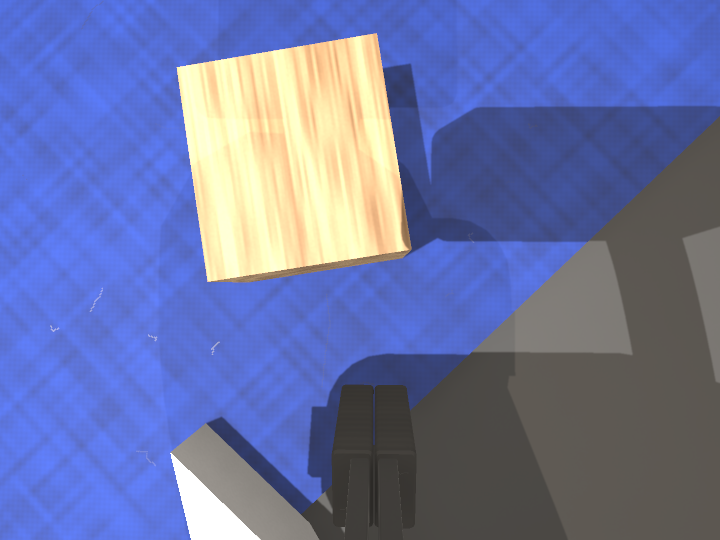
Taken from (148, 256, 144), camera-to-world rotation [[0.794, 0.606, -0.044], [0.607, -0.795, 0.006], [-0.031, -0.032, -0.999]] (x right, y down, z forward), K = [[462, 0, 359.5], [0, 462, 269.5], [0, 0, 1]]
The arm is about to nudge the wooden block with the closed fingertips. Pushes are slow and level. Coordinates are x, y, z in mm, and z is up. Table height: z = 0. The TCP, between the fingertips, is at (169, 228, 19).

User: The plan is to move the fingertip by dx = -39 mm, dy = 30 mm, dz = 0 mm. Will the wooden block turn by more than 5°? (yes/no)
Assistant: no
